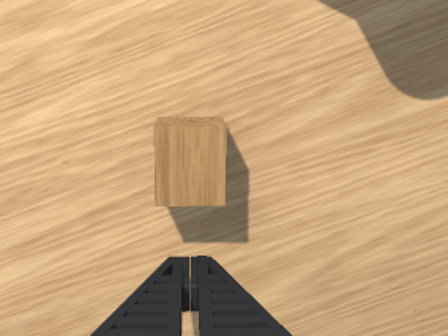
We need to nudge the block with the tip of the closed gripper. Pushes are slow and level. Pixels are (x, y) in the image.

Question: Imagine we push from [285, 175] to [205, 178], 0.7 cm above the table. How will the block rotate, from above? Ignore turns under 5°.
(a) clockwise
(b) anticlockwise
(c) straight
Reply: a
